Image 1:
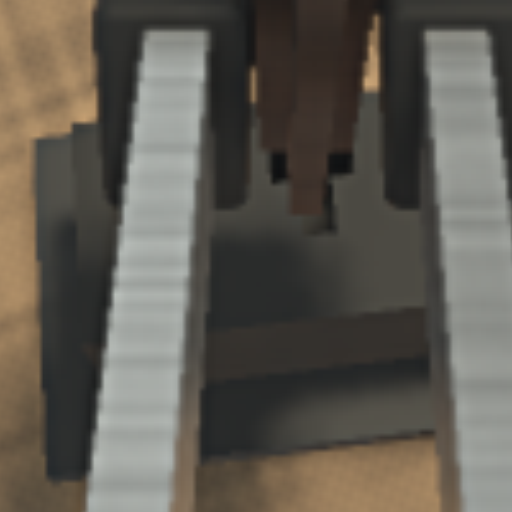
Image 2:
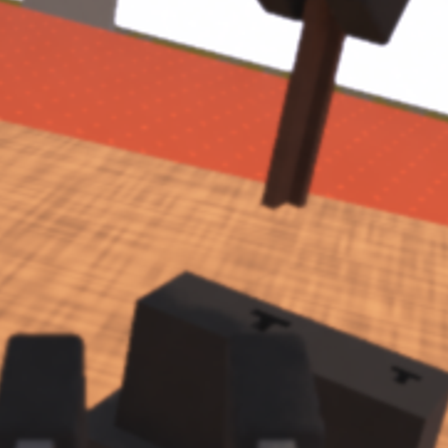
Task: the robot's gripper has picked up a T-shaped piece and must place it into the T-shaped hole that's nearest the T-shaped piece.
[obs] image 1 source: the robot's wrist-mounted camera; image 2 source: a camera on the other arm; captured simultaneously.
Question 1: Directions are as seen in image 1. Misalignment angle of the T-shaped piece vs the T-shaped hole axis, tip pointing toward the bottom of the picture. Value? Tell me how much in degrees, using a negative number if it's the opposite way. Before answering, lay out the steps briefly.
Tip at (305, 167)
30 mm back along its center line: (312, 66)
If it were straight, that would be at (303, 58)
The difference has a component of 8.6 px toward the bottom of the picture
At about 13.88 px/mm, that's 8.6 / 13.88 = 0.6 mm
Its back end leans asin(0.6 / 30) = 1° that way, so its tip points toward the top of the picture
Final answer: -1
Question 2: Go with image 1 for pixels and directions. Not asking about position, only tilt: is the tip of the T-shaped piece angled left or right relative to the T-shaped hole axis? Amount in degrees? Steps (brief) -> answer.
Tip at (305, 167)
30 mm back along its center line: (312, 66)
If it were straight, that would be at (303, 58)
The difference has a component of 9.5 px right
At about 14.24 px/mm, that's 9.5 / 14.24 = 0.7 mm
Its back end leans asin(0.7 / 30) = 1° that way, so its tip points left
Final answer: Left, 1°
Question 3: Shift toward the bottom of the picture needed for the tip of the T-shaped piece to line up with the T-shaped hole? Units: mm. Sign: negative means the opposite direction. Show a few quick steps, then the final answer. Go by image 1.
Tip at (305, 167), T-shaped hole at (315, 190)
Gap along the axis ≈ 26.7 mm
Pushed straight in, it lands at (306, 237)
Its miss has a component of 47.3 px toward the bottom of the picture
Scale that way ≈ 10.38 px/mm
Offset = 47.3 / 10.38 = 4.6 mm
Final answer: -4.6
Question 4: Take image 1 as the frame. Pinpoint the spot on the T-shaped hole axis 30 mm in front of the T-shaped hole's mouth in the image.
(315, 103)
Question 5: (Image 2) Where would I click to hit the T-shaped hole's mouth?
(265, 322)
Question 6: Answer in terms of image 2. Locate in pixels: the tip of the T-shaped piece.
(277, 202)
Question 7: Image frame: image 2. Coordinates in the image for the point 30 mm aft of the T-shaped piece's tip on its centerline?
(313, 48)
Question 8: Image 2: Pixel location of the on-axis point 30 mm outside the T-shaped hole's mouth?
(296, 183)
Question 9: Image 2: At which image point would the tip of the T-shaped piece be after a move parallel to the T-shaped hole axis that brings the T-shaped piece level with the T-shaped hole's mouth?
(249, 327)
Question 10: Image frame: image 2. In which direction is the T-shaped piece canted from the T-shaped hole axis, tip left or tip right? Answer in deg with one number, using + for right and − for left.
-1
